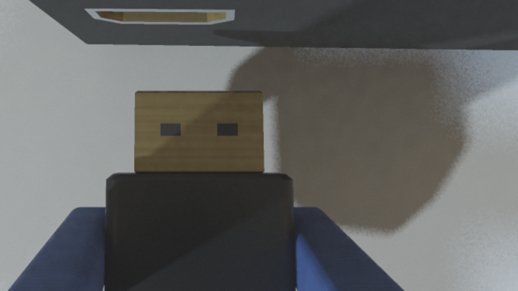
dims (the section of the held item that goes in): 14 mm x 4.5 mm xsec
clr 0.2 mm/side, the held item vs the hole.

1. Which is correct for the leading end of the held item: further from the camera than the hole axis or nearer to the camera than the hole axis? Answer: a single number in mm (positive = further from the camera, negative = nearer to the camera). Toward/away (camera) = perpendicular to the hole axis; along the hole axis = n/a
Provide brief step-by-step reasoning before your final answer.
Tip at (198, 93), hole at (162, 16)
Gap along the axis ≈ 8.4 mm
Pushed straight in, it lands at (200, 20)
Its miss has a component of 3.0 px further from the camera
Scale that way ≈ 2.12 px/mm
Offset = 3.0 / 2.12 = 1.4 mm
Answer: 1.4
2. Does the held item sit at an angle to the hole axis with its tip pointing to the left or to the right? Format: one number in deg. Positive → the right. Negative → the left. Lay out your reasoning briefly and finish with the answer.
Tip at (198, 93)
20 mm back along its center line: (198, 275)
If it were straight, that would be at (192, 274)
The difference has a component of 6.0 px to the right
At about 9.15 px/mm, that's 6.0 / 9.15 = 0.7 mm
Its back end leans asin(0.7 / 20) = 2° that way, so its tip points to the left
Answer: -2
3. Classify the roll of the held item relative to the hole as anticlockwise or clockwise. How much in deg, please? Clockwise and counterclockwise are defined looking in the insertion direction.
Clockwise, 5°
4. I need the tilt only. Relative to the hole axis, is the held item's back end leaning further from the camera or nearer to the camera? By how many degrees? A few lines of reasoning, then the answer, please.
Tip at (198, 93)
20 mm back along its center line: (198, 275)
If it were straight, that would be at (192, 274)
The difference has a component of 0.9 px nearer to the camera
At about 2.19 px/mm, that's 0.9 / 2.19 = 0.4 mm
Its back end leans asin(0.4 / 20) = 1° that way, so its tip points further from the camera
Answer: Nearer, 1°
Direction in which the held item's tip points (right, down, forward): [0.00, -0.99, 0.13]
